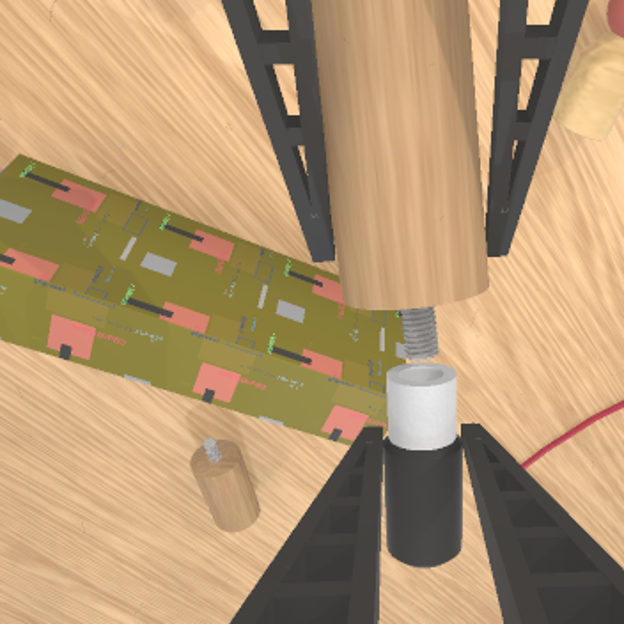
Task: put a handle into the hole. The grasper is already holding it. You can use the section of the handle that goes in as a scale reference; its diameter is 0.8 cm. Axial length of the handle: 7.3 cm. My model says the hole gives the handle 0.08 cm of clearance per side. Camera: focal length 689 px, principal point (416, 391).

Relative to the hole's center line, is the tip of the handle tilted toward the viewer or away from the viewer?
Toward
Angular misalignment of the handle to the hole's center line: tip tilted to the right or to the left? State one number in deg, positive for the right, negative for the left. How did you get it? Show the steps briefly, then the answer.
Tip at (422, 355)
50 mm back along its center line: (397, 120)
If it were straight, that would be at (418, 119)
The difference has a component of 21.0 px to the left
At about 4.95 px/mm, that's 21.0 / 4.95 = 4.2 mm
Its back end leans asin(4.2 / 50) = 5° that way, so its tip points to the right
Final answer: 5
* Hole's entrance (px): (421, 373)
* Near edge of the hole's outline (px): (421, 381)
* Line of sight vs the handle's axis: 73 degrees
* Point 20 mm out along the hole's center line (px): (420, 288)
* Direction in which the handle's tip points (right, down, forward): [0.10, 0.94, 0.34]
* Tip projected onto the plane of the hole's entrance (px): (422, 374)
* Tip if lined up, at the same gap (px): (421, 354)
